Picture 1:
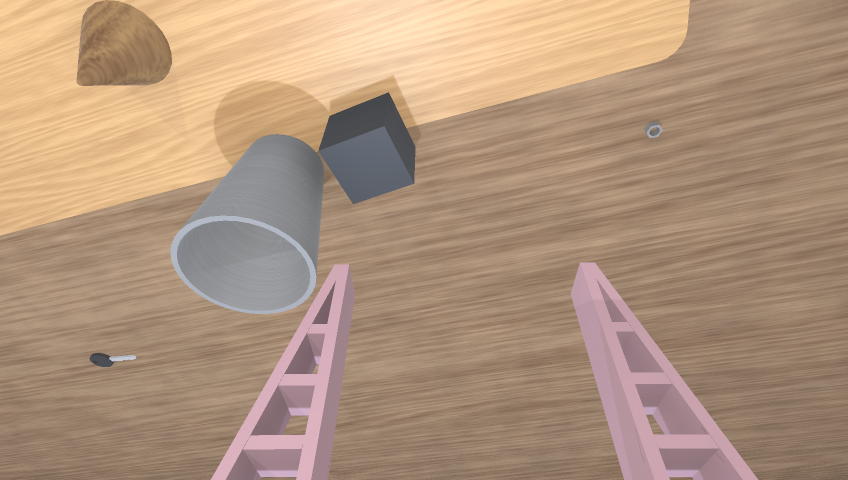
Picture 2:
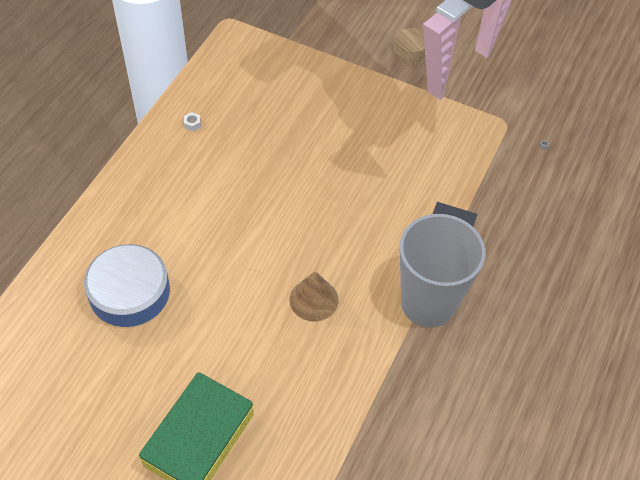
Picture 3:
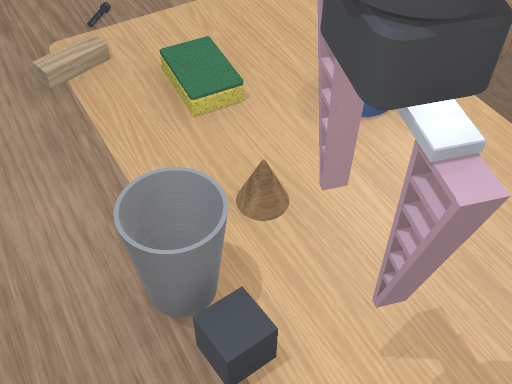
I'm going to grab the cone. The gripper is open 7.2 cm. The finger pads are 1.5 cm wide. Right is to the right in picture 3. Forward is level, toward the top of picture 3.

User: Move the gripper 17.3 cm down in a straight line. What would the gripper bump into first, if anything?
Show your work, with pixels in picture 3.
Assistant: Path of the gripper's tip: [358, 238] to [326, 381]
Height above the table: 19.5 cm to 2.2 cm
Nothing is in the way.
Answer: Nothing
